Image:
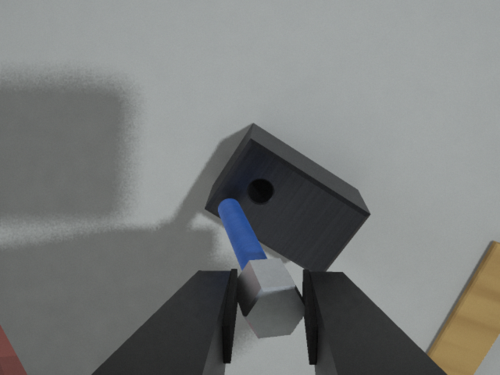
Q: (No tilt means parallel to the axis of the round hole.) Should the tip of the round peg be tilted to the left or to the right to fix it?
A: The tip should be tilted to the right.
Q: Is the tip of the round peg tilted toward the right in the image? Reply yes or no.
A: no
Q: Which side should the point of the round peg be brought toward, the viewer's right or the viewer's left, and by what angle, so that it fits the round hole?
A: The viewer's right, 16°
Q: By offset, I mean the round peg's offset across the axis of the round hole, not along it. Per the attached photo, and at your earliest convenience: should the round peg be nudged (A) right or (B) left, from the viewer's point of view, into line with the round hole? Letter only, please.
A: A
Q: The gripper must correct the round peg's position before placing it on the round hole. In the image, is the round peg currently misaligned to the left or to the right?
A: To the left
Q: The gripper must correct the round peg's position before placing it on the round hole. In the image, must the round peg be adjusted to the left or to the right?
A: To the right
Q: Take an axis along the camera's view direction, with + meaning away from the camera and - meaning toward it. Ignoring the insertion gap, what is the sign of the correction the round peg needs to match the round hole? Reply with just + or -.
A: -
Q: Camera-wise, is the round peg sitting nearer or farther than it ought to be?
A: farther
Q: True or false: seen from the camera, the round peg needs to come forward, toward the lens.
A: True
